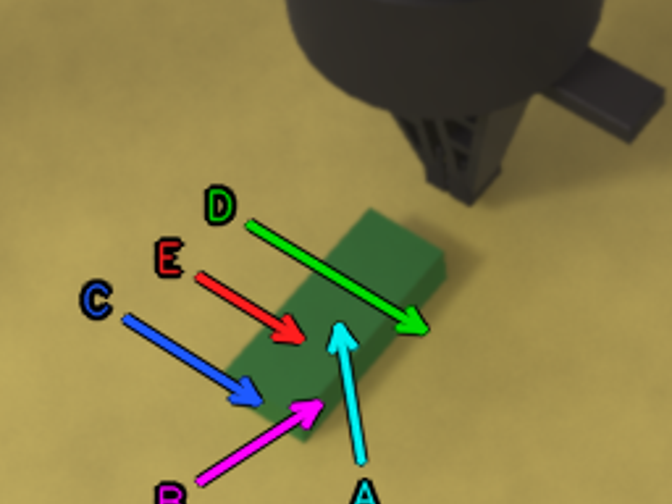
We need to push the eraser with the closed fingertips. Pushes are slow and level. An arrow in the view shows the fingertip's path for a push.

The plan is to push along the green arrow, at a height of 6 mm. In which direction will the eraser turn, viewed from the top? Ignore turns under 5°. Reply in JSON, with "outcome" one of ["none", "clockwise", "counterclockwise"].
{"outcome": "clockwise"}
